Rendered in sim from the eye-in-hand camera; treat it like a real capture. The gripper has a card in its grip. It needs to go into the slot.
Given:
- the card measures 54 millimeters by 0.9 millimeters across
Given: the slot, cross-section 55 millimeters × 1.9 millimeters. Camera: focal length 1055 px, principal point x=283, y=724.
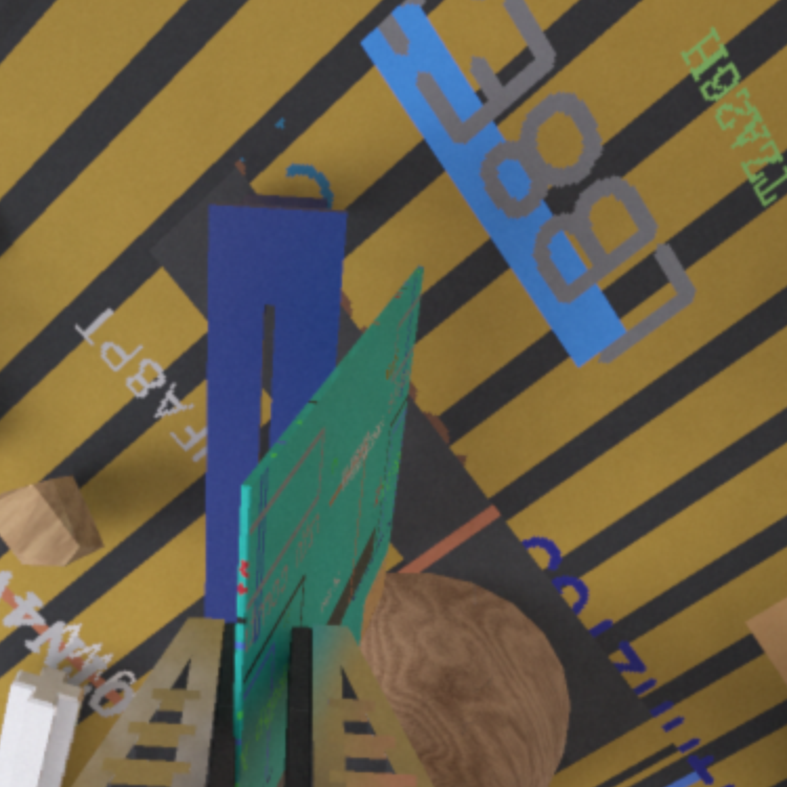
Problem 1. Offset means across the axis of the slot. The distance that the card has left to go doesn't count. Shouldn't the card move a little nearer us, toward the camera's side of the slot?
No
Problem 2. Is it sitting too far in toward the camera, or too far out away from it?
Too far in toward the camera
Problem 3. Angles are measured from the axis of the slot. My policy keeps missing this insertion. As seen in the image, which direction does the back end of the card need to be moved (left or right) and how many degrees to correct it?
Right, 13 degrees
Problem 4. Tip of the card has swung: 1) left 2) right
2
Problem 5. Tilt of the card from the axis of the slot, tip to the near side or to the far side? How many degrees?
near side, 2°
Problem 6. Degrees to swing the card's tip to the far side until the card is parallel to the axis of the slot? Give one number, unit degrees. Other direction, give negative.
+2
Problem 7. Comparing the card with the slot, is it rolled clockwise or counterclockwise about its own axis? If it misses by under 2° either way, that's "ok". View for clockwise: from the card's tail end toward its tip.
ok
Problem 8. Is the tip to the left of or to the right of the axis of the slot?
right
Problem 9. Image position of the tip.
x=399, y=443
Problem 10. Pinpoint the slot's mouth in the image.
x=263, y=462
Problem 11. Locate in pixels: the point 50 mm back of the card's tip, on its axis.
x=324, y=582
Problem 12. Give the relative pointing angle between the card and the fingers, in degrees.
18°
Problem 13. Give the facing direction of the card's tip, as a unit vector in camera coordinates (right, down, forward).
[0.27, -0.55, 0.79]
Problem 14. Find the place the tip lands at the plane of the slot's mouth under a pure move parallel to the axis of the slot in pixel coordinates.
x=394, y=406
